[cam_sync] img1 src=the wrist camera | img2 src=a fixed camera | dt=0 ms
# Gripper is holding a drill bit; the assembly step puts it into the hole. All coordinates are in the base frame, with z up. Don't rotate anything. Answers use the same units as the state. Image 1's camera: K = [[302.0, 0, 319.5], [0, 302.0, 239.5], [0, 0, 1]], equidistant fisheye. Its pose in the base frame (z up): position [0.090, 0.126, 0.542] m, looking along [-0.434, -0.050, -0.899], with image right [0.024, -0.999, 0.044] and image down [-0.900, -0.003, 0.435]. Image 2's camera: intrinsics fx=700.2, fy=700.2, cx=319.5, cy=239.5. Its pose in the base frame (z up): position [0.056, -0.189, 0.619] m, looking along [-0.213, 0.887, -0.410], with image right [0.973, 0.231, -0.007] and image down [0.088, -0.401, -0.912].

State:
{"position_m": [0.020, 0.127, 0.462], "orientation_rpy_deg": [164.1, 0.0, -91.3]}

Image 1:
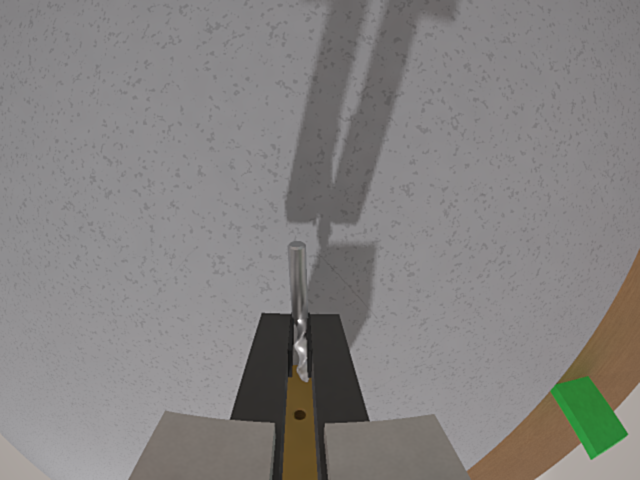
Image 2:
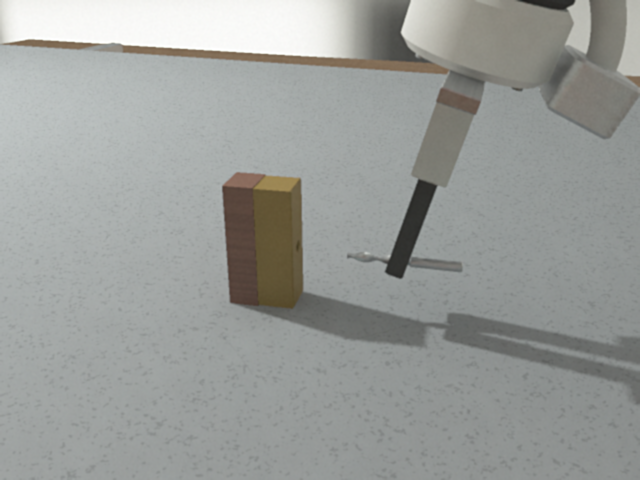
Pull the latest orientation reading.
[164.1, 0.0, -91.3]
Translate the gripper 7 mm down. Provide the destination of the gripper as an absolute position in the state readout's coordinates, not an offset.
[0.020, 0.127, 0.455]
